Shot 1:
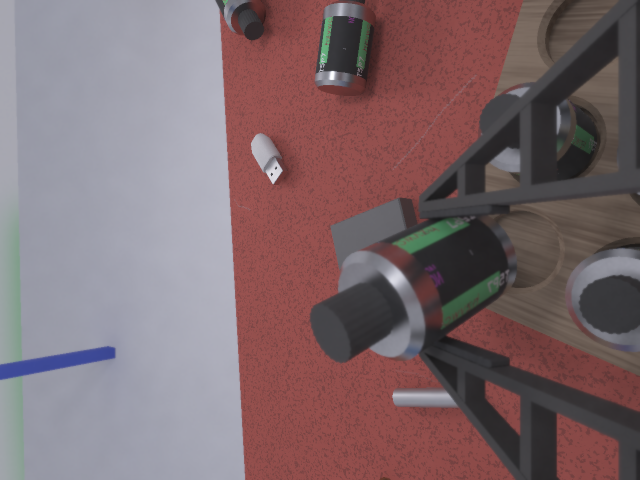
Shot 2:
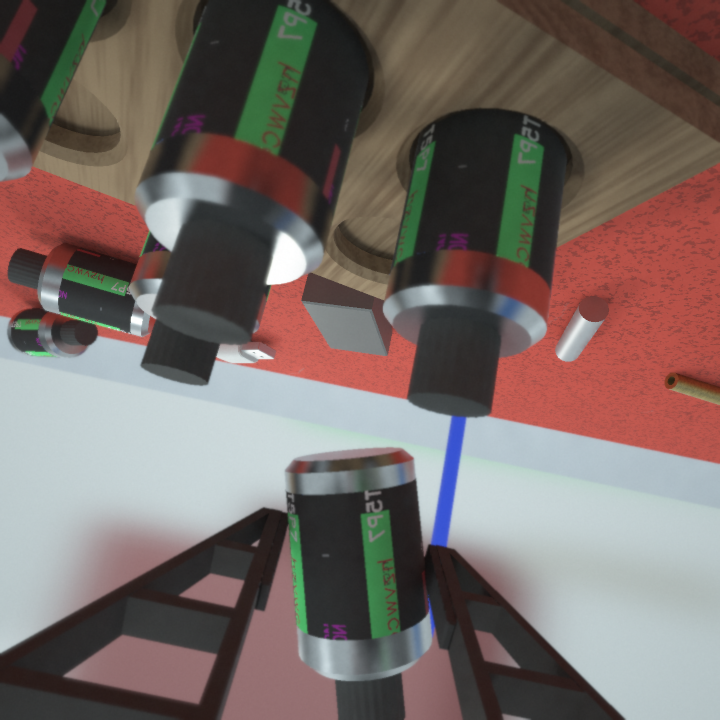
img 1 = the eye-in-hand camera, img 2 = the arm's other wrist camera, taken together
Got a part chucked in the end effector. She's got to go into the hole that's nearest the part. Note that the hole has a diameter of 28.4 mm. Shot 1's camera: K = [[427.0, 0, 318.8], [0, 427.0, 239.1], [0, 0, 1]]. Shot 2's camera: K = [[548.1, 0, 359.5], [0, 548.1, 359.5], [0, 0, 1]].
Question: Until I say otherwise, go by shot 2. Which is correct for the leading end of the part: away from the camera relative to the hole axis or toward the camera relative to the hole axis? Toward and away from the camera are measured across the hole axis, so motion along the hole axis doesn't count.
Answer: toward

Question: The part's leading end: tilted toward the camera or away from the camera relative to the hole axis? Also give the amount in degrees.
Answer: toward, 12 deg

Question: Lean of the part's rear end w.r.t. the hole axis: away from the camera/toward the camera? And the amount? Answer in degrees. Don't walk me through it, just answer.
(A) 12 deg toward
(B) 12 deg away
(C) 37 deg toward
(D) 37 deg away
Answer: B

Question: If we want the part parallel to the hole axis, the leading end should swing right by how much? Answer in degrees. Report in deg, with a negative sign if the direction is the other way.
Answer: +17

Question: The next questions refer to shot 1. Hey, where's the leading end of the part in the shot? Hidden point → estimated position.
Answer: (474, 252)

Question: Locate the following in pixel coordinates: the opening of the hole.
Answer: (514, 249)

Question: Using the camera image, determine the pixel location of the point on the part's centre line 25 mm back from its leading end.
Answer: (412, 287)

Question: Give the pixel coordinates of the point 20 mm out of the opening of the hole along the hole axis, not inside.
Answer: (492, 250)

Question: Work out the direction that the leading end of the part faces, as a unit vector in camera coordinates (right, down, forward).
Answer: [0.78, -0.31, 0.54]

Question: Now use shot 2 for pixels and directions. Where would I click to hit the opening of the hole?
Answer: (389, 255)

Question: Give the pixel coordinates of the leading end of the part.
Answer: (348, 453)

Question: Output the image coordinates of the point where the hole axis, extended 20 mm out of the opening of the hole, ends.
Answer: (372, 332)

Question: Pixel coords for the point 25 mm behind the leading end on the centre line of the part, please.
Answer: (359, 581)

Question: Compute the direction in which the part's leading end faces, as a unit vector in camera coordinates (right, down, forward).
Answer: [-0.09, -0.99, 0.09]

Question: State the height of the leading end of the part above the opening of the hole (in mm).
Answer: 48.9 mm

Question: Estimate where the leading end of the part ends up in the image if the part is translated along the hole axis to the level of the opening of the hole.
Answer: (393, 241)

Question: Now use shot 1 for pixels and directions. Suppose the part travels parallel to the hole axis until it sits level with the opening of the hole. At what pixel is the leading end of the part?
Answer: (535, 249)

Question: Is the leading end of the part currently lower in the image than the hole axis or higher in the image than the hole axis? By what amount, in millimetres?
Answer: lower, 0.4 mm

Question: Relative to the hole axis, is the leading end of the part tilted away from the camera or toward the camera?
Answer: toward

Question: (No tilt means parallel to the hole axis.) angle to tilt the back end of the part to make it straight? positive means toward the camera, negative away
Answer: +12°
